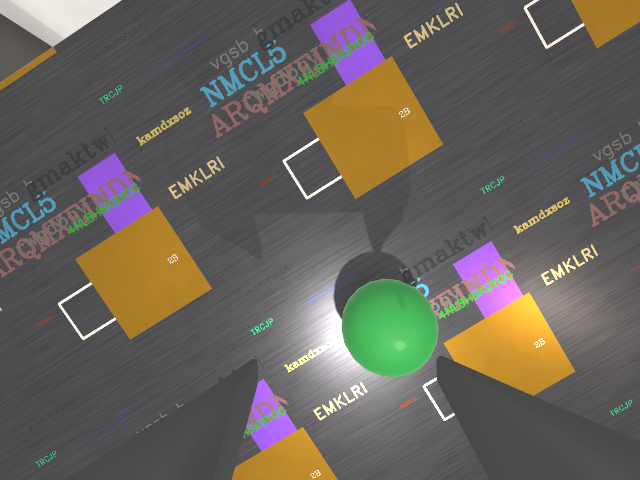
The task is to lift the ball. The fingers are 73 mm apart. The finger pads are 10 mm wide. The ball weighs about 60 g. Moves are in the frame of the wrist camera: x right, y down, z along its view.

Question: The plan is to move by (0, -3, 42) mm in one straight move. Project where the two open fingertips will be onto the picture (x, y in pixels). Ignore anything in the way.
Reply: (273, 332) and (407, 330)

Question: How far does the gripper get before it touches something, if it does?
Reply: About 37 mm

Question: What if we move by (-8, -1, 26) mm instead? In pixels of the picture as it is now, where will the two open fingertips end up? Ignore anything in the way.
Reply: (252, 345) and (400, 342)

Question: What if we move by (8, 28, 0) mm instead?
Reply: (277, 439) and (456, 436)
